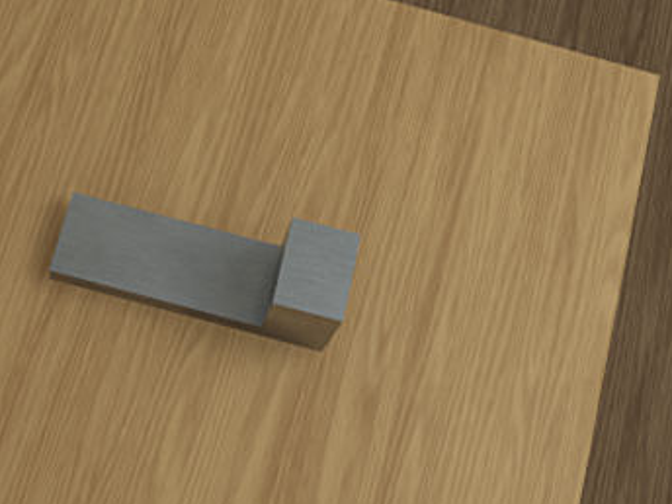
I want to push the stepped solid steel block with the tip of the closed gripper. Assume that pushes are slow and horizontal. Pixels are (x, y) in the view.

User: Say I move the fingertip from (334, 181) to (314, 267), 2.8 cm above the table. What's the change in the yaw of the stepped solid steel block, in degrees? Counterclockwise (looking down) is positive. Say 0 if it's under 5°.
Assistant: -16
